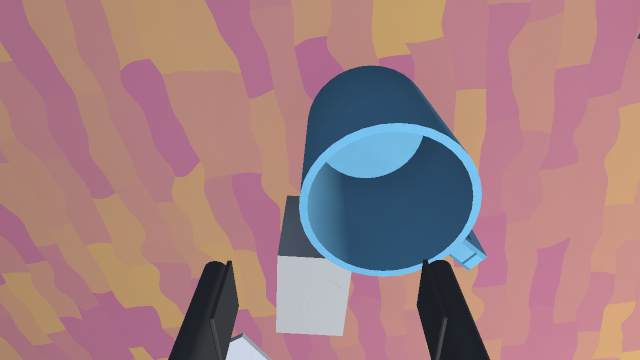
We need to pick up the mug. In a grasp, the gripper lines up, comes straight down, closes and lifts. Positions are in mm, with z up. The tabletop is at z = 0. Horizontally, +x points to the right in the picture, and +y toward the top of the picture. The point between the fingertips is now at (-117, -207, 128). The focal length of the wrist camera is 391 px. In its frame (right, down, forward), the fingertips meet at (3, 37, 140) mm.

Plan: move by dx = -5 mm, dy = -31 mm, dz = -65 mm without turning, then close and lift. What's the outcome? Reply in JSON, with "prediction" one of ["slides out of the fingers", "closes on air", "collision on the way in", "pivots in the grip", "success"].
{"prediction": "collision on the way in"}

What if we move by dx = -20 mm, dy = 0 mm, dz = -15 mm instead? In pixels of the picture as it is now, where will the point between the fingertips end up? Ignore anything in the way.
(276, 255)

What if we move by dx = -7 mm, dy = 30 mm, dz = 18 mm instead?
(302, 248)
